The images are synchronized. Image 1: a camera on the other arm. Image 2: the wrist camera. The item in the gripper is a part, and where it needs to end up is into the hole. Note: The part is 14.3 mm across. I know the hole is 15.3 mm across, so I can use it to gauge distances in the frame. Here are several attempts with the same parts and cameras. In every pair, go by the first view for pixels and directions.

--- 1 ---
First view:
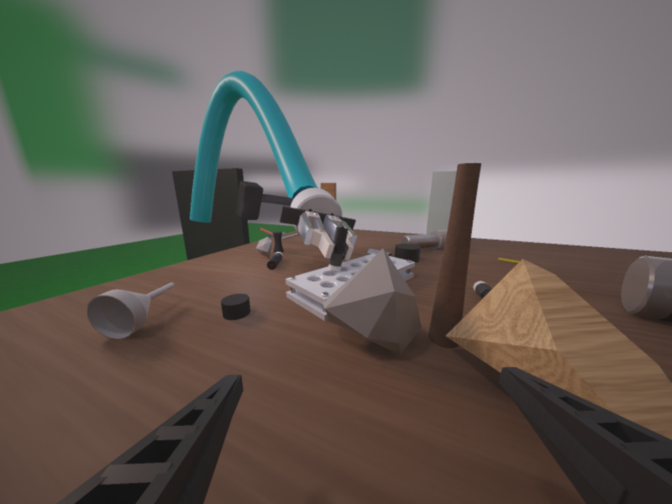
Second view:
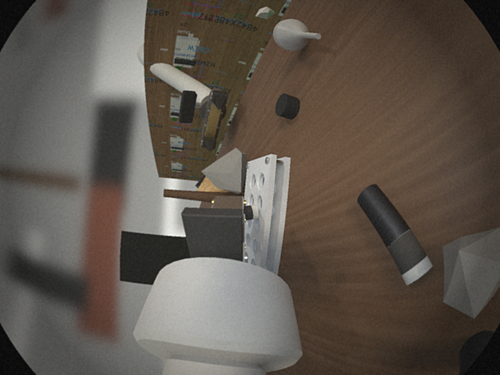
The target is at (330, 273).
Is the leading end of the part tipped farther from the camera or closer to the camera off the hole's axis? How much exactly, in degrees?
closer, 5.4°
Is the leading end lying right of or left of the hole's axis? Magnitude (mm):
right, 5 mm
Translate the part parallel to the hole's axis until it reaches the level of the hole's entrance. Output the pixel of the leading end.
(334, 271)
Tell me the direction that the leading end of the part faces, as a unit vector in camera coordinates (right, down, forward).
[-0.18, 0.97, 0.16]
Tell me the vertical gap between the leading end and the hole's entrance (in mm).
2 mm

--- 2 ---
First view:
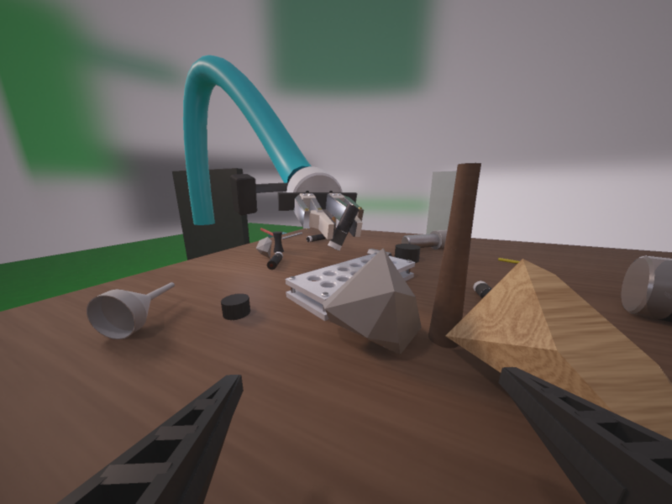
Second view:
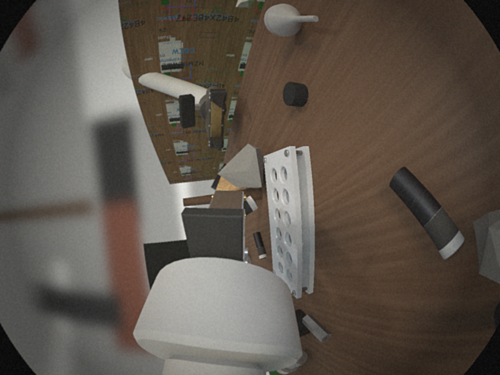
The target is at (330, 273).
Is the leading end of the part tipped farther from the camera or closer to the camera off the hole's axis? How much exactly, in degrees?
closer, 11.4°
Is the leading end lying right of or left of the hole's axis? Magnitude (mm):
right, 4 mm
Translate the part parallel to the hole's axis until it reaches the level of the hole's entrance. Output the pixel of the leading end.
(333, 274)
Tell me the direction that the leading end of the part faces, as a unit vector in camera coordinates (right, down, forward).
[-0.43, 0.90, 0.05]
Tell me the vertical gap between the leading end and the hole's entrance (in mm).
30 mm
